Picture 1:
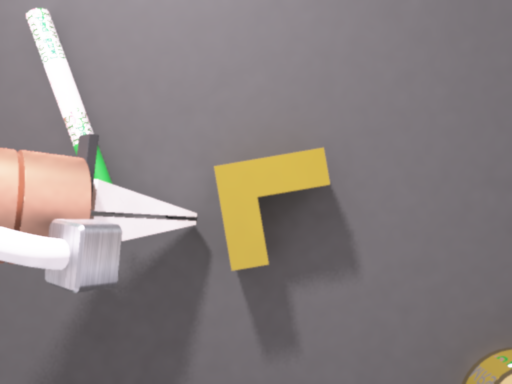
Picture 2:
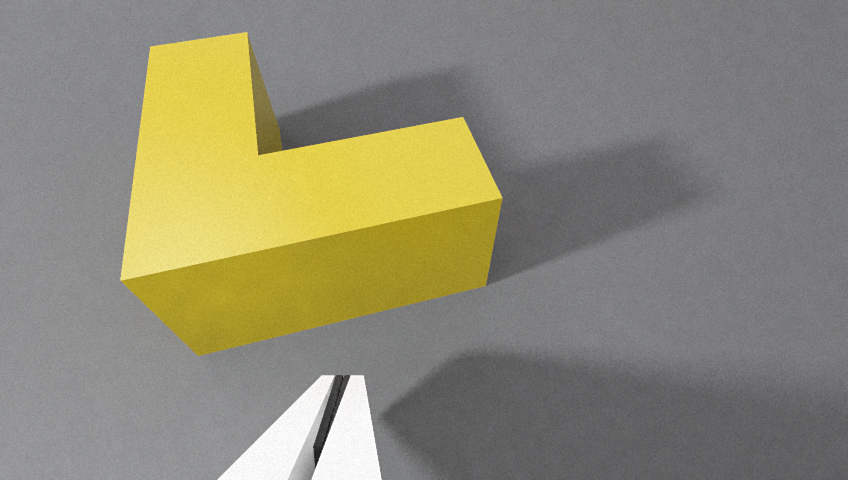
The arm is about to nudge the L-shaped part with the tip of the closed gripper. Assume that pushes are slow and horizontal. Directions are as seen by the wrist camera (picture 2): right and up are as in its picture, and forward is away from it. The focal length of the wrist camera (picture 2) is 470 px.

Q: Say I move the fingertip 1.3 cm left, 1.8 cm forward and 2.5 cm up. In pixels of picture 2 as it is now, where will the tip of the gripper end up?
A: (302, 269)

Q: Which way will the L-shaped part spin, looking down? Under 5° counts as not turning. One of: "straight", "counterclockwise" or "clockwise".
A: straight

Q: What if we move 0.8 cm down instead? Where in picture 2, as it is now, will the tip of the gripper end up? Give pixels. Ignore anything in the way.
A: (345, 440)
